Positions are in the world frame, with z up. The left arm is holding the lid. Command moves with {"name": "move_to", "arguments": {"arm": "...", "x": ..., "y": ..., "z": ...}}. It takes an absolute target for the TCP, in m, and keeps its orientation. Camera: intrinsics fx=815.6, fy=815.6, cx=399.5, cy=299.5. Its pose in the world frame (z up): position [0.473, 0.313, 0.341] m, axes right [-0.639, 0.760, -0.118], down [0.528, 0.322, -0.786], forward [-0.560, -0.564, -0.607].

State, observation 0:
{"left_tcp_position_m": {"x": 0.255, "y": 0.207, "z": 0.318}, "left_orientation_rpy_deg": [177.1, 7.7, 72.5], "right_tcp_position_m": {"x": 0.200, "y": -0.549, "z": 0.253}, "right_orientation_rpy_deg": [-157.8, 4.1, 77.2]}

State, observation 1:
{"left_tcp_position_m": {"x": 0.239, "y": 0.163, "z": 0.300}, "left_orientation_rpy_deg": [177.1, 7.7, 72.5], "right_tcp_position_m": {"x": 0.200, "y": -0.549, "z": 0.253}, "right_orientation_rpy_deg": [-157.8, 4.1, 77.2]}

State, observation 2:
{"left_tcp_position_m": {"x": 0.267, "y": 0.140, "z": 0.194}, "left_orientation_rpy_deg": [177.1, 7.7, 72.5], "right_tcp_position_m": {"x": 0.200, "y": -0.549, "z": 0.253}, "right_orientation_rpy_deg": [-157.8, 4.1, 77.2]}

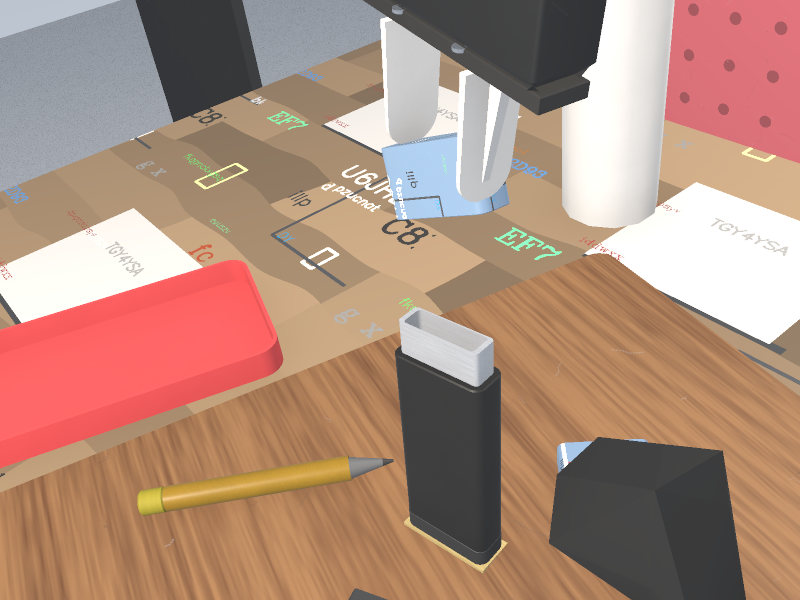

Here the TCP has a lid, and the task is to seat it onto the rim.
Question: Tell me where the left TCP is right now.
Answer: {"x": 0.267, "y": 0.140, "z": 0.194}
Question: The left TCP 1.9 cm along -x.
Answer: {"name": "move_to", "arguments": {"arm": "left", "x": 0.248, "y": 0.140, "z": 0.194}}
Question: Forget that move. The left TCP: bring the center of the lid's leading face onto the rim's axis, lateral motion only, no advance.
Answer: {"name": "move_to", "arguments": {"arm": "left", "x": 0.274, "y": 0.139, "z": 0.194}}
